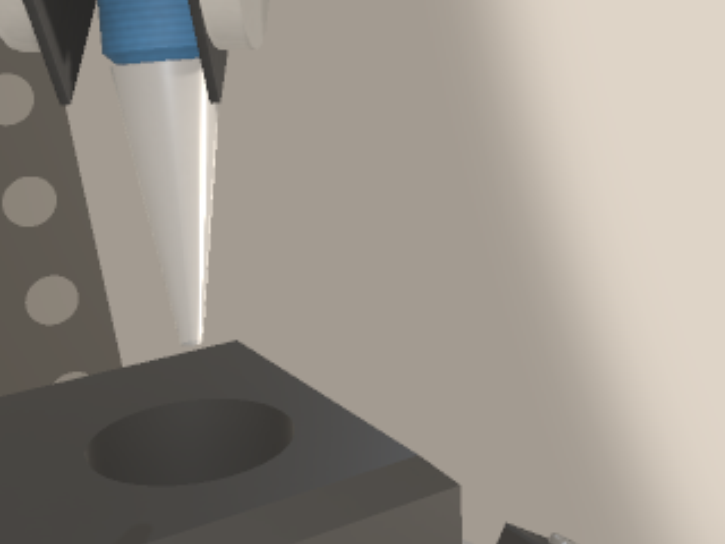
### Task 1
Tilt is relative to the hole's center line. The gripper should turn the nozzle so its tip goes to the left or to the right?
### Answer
So the tip goes to the left.

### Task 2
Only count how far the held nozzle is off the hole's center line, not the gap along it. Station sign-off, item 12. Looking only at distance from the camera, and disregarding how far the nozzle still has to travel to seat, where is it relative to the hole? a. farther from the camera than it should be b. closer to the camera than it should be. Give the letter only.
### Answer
b

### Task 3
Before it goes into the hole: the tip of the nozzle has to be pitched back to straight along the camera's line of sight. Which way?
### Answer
Away from the lens

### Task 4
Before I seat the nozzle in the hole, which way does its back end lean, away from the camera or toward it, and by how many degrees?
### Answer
Away from the camera, by 7 degrees.
